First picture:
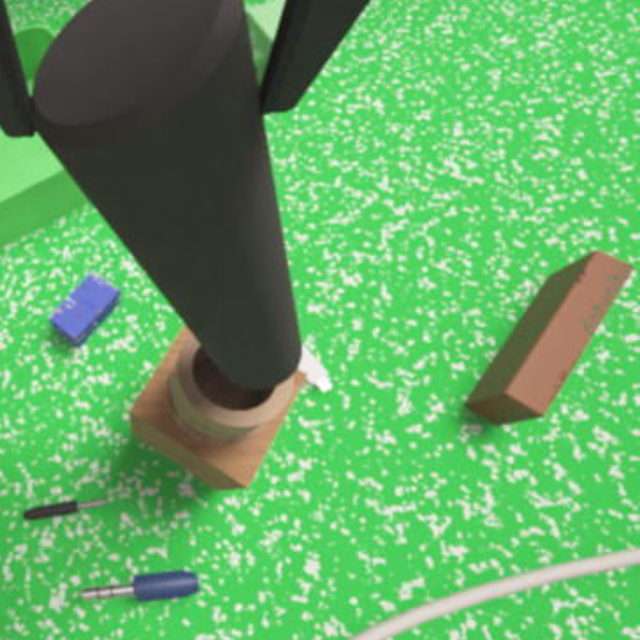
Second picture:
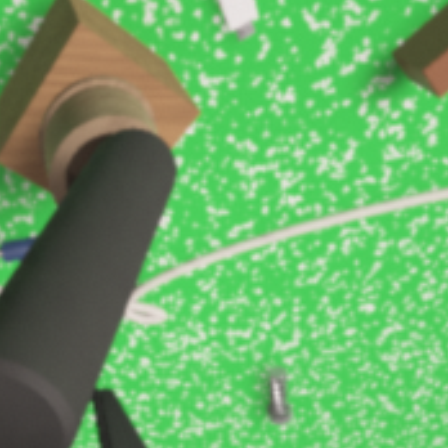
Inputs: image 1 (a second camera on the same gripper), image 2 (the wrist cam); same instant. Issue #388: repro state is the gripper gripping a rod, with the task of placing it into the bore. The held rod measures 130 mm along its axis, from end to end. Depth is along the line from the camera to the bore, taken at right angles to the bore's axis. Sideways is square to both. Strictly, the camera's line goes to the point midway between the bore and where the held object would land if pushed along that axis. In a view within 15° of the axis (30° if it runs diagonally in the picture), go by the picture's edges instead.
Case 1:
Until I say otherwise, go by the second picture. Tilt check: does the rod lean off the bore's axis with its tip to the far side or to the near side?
Far side
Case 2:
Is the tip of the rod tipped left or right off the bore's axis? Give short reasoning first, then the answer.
Tip at (134, 170)
50 mm back along its center line: (99, 236)
If it were straight, that would be at (162, 242)
The difference has a component of 58.0 px left
At about 3.49 px/mm, that's 58.0 / 3.49 = 16.6 mm
Its tail end leans asin(16.6 / 50) = 19° that way, so its tip points right
So: Right
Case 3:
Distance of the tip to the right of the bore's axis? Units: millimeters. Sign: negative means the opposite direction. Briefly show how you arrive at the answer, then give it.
Tip at (134, 170), bore at (108, 176)
Gap along the axis ≈ 6.7 mm
Pushed straight in, it lands at (131, 162)
Its miss has a component of 26.3 px right
Scale that way ≈ 2.83 px/mm
Offset = 26.3 / 2.83 = 9.3 mm
So: +9.3
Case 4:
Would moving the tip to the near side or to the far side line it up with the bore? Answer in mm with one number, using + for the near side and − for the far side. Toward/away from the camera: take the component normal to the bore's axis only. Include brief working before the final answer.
The second picture: tip at (134, 170), bore at (108, 176)
The first picture: tip at (257, 351), bore at (234, 370)
Let g be the gap along the axis, d the offset away from the second picture's camera, and s the offset to the right in the second picture
s ≈ 9.3 mm
In the second picture it looks 1.0 mm out along the axis: 0.44 g + 0.9 d - 0.04 s = 1.0
In the first picture it looks 10.8 mm out along the axis: 0.35 g - 0.44 d + 0.83 s = 10.8
Solving: g = 6.6 mm, d = -1.7 mm
So: -1.7
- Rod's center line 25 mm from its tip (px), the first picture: (246, 328)
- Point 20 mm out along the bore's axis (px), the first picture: (246, 353)
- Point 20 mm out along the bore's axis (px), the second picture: (116, 202)
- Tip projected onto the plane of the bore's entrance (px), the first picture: (253, 357)
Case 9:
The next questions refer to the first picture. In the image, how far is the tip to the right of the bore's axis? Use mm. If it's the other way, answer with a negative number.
+8.0
